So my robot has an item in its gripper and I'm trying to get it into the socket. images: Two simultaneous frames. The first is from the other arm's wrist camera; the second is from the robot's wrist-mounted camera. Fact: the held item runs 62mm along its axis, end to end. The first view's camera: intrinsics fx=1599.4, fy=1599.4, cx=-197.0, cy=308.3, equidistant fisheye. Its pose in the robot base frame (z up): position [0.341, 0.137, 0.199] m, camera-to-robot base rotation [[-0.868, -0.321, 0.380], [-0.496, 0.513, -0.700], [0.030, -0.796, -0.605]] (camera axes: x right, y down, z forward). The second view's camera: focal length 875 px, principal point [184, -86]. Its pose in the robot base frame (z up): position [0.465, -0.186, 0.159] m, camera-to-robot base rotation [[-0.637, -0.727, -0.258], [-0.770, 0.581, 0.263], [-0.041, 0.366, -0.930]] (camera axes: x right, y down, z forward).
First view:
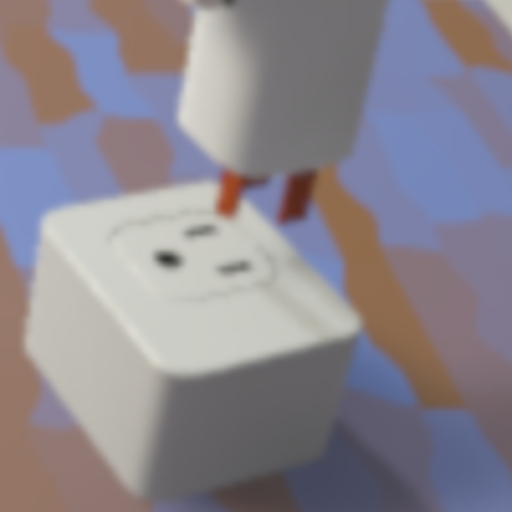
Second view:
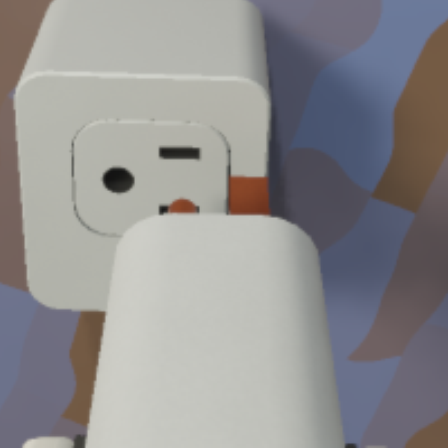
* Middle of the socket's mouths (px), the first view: [194, 254]
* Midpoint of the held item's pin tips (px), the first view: [250, 208]
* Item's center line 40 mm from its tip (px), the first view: [290, 21]
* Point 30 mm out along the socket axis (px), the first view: [222, 117]
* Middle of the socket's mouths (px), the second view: [150, 181]
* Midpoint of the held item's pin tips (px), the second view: [217, 208]
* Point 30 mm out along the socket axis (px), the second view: [135, 313]
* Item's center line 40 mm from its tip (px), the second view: [215, 420]
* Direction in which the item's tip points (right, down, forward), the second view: [0.04, -0.37, 0.93]
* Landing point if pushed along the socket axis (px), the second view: [217, 179]
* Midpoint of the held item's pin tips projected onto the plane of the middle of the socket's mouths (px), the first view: [243, 241]

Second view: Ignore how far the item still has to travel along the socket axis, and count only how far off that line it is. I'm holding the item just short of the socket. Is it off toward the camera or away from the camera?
It's off toward the camera.

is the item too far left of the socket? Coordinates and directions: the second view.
no

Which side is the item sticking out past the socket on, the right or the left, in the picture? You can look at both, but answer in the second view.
right
